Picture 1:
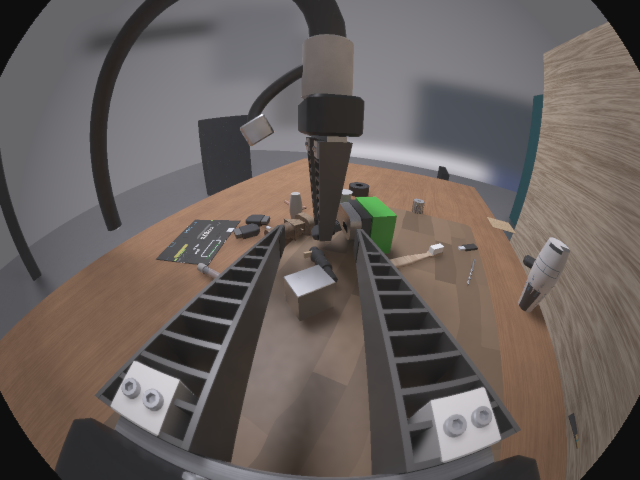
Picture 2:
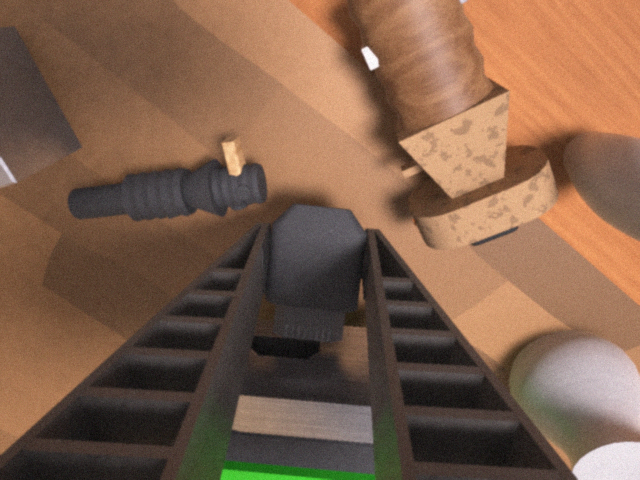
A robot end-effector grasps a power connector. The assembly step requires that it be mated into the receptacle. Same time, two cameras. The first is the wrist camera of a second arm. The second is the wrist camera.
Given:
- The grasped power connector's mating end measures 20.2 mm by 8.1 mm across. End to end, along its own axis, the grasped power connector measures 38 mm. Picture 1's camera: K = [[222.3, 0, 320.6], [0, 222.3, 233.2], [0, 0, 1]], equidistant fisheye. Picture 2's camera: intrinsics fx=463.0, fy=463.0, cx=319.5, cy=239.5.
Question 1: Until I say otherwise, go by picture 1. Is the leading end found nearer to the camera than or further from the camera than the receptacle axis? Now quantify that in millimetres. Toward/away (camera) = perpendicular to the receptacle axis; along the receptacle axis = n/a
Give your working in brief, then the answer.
Picture 1: leading end at (339, 224), receptacle at (345, 226)
Picture 2: leading end at (307, 335), receptacle at (284, 347)
Let g be the gap along the axis, d the offset away from picture 1's camera, and s the offset downward in picture 1
s ≈ -4.0 mm
In picture 1 it looks 7.1 mm out along the axis: 0.96 g + 0.28 d = 7.1
In picture 2 it looks 6.6 mm across the axis (right is positive): 0.94 d - 0.35 s = 6.6
Solving: g = 5.8 mm, d = 5.5 mm
Final answer: 5.5 mm further

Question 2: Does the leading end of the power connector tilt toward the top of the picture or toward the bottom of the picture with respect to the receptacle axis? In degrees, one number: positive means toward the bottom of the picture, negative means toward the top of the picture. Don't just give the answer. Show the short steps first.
Leading end at (339, 224)
30 mm back along its center line: (317, 232)
If it were straight, that would be at (316, 225)
The difference has a component of 7.0 px toward the bottom of the picture
At about 0.78 px/mm, that's 7.0 / 0.78 = 9.0 mm
Its rear end leans asin(9.0 / 30) = 17° that way, so its leading end points toward the top of the picture
Final answer: -17

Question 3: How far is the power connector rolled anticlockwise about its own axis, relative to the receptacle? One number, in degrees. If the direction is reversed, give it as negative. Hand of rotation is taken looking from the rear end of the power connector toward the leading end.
2

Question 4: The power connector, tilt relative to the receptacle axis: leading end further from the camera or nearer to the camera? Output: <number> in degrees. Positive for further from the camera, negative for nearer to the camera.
-13

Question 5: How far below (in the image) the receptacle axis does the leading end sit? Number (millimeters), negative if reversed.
-4.0

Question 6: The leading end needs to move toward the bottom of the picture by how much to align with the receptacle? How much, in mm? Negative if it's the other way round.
4.0
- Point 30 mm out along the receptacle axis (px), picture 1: (322, 228)
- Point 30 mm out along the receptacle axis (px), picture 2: (285, 260)
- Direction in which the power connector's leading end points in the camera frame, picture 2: [-0.11, 0.99, 0.11]
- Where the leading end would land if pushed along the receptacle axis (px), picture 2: (307, 351)
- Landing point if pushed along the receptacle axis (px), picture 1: (343, 223)

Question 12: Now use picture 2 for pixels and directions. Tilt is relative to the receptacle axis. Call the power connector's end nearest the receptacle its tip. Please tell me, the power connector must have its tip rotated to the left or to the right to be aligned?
To the right.
